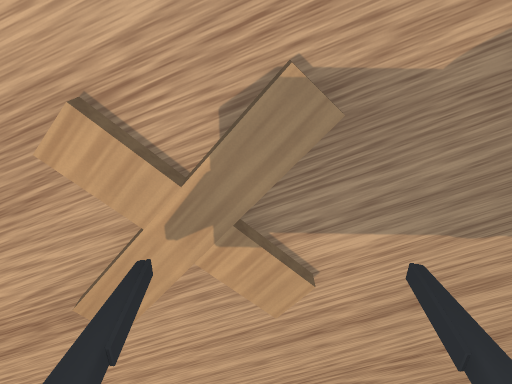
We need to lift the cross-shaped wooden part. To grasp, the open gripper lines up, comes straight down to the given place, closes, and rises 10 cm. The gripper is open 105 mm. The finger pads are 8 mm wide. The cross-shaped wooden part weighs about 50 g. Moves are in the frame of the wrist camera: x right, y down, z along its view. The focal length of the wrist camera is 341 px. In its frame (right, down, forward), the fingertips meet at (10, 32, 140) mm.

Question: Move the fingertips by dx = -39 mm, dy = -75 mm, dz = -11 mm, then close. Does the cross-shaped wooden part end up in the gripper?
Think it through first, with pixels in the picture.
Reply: Open fingertips: (42, 74) and (317, 78)
Their height above the table: 7 mm
Way in: a finger hits the cross-shaped wooden part at (319, 89).
Answer: No
